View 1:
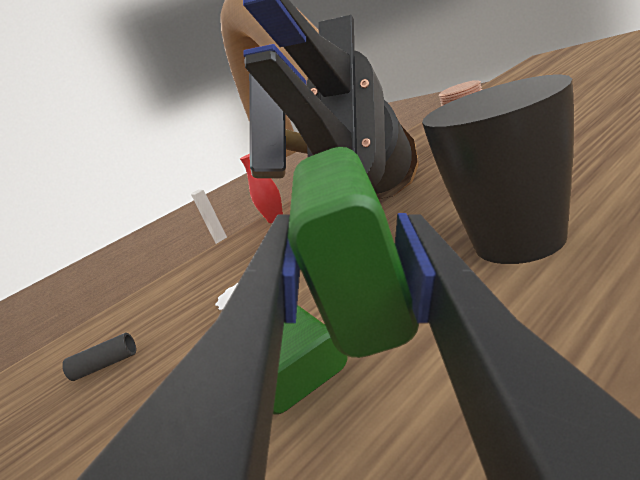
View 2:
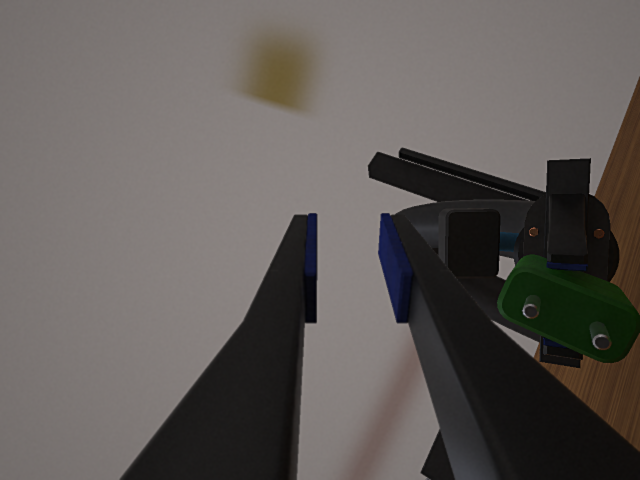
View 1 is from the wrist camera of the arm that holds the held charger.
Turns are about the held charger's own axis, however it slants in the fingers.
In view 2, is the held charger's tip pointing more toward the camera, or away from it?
Toward
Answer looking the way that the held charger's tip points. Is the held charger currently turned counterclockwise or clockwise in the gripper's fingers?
Counterclockwise
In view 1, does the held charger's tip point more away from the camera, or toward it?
Away
